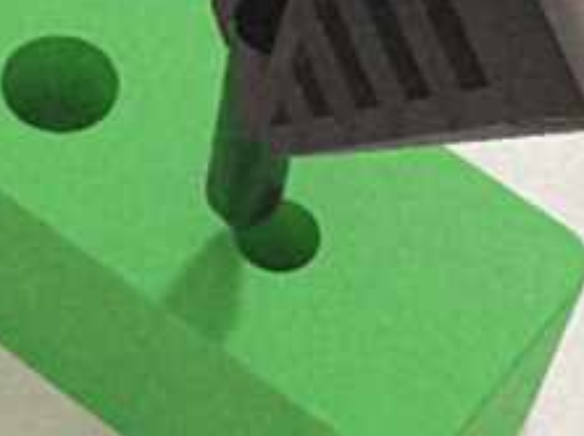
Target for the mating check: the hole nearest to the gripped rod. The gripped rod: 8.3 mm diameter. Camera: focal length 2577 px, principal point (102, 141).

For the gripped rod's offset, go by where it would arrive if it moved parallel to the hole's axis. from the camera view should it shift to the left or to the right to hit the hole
to the right
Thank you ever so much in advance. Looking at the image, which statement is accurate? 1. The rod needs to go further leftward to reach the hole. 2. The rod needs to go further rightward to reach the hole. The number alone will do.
2
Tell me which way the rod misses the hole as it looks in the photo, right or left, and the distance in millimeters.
Left, 4.4 millimeters
